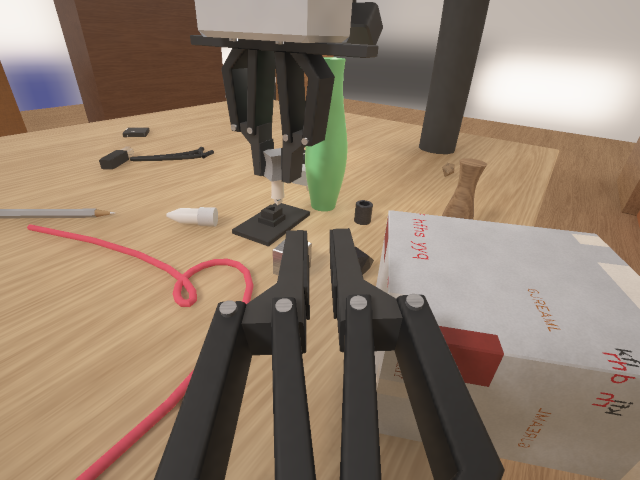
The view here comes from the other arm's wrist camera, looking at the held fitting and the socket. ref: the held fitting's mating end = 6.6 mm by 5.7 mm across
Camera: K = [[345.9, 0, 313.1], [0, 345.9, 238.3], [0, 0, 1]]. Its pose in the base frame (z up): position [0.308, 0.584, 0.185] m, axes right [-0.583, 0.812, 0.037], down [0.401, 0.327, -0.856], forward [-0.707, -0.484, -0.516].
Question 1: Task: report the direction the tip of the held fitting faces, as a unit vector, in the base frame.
[0.00, 0.00, -1.00]
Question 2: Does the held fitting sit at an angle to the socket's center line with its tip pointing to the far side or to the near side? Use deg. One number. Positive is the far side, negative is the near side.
0
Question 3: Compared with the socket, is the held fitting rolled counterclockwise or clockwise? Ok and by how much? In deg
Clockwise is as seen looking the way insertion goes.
Hard to tell from this view: probably between 71° clockwise and 15° clockwise. I'd look again from closer, or from another side.
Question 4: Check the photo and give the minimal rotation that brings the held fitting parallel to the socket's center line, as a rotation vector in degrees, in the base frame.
[0, 0, 0]
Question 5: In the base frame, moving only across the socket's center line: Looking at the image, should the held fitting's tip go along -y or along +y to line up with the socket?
-y
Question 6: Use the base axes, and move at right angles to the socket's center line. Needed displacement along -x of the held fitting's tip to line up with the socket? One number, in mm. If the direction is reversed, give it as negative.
-4.3
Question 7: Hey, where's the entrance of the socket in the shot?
[271, 208]
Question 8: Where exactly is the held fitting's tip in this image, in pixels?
[278, 203]
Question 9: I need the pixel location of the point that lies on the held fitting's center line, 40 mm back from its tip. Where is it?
[277, 154]
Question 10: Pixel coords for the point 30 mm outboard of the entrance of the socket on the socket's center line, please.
[270, 173]
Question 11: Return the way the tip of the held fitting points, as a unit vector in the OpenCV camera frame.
[-0.04, 0.85, 0.52]
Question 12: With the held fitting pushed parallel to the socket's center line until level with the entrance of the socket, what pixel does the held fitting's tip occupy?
[278, 207]
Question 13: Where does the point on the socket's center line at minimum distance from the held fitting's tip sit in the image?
[271, 204]
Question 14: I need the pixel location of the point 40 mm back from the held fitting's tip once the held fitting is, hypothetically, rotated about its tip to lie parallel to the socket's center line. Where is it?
[277, 154]
